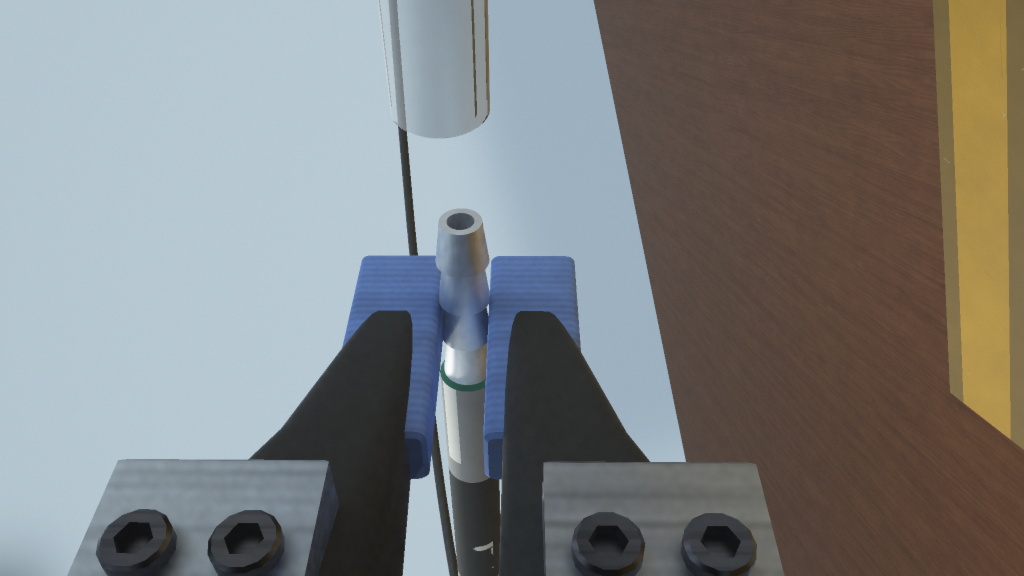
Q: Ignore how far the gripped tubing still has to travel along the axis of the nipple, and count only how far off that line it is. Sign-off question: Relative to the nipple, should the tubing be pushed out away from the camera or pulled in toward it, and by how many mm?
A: Out away from the camera, 6.5 mm
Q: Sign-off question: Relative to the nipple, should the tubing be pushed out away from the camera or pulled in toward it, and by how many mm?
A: Out away from the camera, 6.5 mm
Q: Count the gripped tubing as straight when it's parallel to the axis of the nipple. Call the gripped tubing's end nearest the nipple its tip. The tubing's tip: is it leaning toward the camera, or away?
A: away
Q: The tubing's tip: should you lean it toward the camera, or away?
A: toward
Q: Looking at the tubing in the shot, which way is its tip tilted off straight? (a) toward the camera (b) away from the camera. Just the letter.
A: b
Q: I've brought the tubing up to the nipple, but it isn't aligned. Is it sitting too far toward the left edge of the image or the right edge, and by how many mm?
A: The left edge, 1.3 mm
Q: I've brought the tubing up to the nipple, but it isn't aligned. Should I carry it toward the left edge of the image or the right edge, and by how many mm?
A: The right edge, 1.3 mm
